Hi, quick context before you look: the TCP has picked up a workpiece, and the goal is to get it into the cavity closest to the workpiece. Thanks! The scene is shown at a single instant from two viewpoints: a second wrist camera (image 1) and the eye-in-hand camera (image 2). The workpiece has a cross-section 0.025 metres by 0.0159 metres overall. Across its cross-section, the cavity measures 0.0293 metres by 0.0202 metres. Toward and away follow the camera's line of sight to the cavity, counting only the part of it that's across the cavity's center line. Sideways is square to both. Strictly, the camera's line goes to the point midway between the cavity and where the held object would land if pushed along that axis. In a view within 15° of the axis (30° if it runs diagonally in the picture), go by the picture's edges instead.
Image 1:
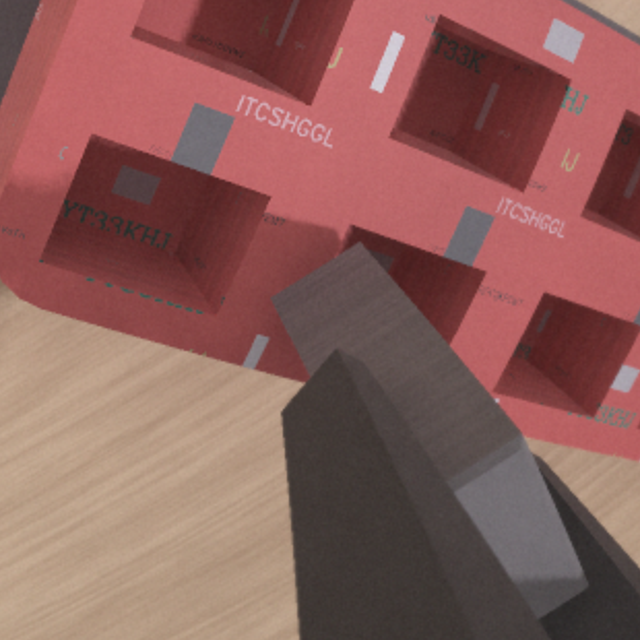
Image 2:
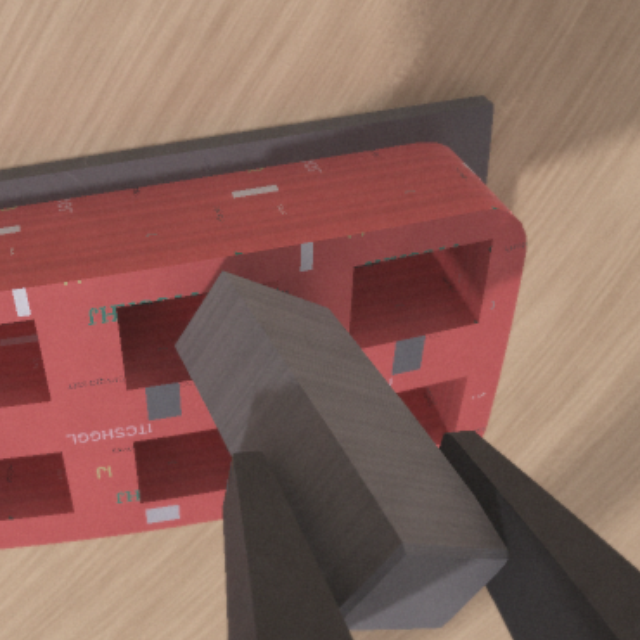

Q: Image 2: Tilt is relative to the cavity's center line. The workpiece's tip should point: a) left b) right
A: b
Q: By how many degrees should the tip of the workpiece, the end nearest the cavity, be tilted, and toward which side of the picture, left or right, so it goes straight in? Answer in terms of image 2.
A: 9.2° to the right
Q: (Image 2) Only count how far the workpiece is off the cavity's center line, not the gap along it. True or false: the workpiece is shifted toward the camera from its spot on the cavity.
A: True
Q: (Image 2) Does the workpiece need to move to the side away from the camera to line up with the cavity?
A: Yes
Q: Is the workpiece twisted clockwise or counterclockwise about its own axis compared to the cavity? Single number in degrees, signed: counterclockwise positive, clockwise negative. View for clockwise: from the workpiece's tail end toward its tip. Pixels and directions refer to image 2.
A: -35.7
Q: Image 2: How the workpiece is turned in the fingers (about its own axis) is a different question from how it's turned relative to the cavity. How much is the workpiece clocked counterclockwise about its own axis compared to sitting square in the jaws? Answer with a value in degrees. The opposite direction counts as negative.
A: -25.0
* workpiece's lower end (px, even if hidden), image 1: (349, 330)
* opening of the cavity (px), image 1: (394, 304)
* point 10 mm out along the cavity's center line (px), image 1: (422, 331)
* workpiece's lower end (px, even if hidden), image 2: (252, 323)
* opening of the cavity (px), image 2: (200, 338)
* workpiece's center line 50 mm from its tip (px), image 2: (388, 534)
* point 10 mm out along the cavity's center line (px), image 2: (210, 374)
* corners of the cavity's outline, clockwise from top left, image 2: (115, 307), (278, 280), (276, 365), (126, 390)
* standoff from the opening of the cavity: 4 mm
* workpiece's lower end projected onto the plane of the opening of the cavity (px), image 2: (246, 309)
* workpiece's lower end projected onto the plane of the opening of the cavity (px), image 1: (339, 318)
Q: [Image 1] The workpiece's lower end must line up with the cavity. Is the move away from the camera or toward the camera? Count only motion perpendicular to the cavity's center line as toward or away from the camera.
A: away
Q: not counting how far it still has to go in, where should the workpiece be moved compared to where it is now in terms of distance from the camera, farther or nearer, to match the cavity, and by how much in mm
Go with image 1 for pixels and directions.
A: farther, 6 mm
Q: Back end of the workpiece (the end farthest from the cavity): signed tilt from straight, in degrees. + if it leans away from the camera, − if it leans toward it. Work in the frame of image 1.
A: -8.4°
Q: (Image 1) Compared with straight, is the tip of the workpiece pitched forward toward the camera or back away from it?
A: The tip is pitched back away from the camera.
